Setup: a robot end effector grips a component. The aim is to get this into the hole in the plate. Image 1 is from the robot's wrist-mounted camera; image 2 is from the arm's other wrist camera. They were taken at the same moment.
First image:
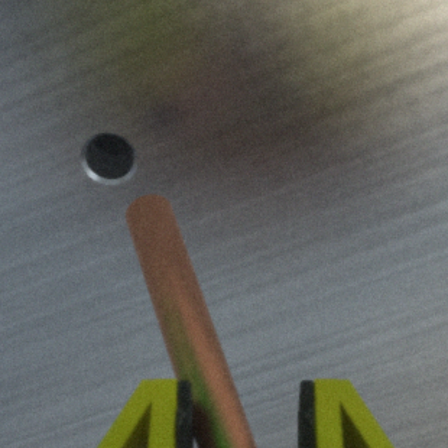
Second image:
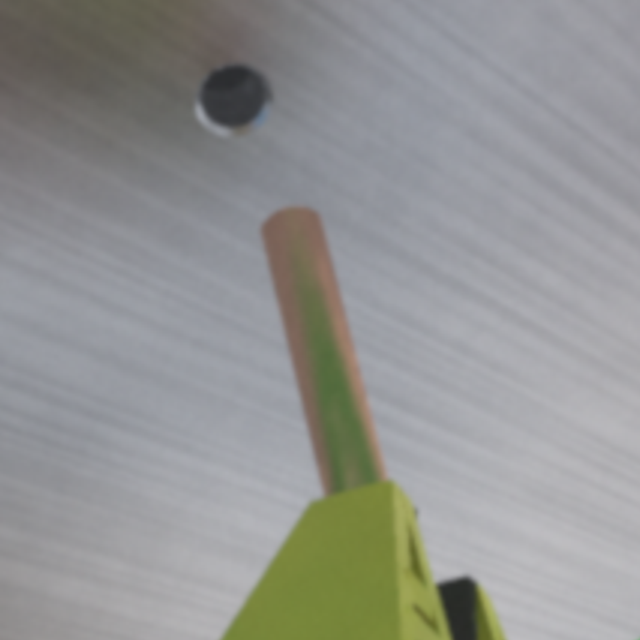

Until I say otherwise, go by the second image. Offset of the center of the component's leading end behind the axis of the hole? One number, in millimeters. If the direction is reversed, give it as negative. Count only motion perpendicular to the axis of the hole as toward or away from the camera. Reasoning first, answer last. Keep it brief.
The second image: leading end at [290, 223], hole at [234, 100]
The first image: leading end at [148, 211], hole at [109, 159]
Let g be the gap along the axis, d the offset away from the second image's camera, and s the offset to the right in the second image
s ≈ 1.0 mm
In the second image it looks 9.0 mm out along the axis: 0.54 g + 0.84 d - 0.01 s = 9.0
In the first image it looks 4.5 mm across the axis (right is positive): 1.0 d + 0.01 s = 4.5
Solving: g = 9.7 mm, d = 4.5 mm
=> +4.5
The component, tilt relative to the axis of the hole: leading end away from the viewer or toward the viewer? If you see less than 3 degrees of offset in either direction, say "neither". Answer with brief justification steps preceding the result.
If it were straight, the component would be seen about 37° from end-on
It's seen about 55° from end-on
Its back end leans 55 - 37 = 18° away from the viewer, so its leading end points toward the viewer
=> Toward
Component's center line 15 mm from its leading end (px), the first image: [184, 320]
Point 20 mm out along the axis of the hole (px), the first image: [90, 271]
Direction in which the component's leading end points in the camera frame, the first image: [-0.26, -0.79, 0.55]
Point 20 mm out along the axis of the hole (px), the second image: [290, 268]
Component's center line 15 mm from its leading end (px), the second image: [334, 402]
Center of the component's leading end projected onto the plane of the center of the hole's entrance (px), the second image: [263, 147]
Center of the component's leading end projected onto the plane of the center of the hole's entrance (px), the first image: [154, 160]
